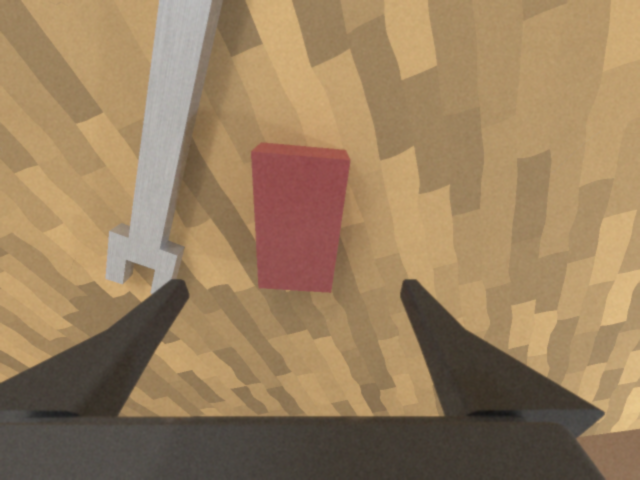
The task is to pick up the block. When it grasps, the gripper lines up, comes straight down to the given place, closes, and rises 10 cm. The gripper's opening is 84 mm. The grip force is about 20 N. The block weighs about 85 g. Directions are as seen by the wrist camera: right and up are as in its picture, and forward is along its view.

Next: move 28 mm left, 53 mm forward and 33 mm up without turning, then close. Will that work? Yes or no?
No

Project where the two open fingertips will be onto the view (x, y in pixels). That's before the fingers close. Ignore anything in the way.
(187, 217) and (325, 217)

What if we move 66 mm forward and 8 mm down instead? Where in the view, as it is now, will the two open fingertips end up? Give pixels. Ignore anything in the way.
(241, 280) and (368, 280)

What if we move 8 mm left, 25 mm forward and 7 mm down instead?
(198, 291) and (368, 291)

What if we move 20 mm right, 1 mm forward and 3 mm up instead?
(239, 278) and (451, 278)

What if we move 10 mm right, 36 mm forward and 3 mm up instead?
(241, 269) and (397, 269)
